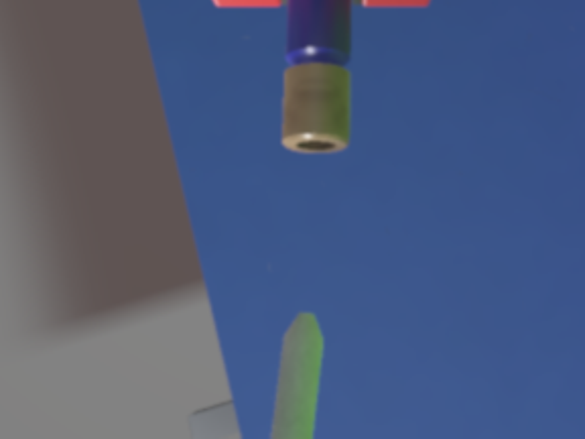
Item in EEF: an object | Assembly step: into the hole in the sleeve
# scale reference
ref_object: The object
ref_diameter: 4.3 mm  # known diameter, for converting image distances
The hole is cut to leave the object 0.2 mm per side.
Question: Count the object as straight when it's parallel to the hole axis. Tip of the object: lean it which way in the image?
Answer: Left

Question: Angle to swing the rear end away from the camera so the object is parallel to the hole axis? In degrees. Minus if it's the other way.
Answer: -4

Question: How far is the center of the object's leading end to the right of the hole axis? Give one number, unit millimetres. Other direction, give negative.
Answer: -1

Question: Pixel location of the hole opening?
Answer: [315, 145]

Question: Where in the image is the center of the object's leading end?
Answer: [306, 313]

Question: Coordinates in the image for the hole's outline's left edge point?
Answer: [295, 145]

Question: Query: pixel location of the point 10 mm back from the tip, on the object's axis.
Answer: [294, 412]

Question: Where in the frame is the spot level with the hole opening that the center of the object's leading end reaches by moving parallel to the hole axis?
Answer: [311, 142]

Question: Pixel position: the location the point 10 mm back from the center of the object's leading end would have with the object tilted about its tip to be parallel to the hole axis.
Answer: [304, 412]
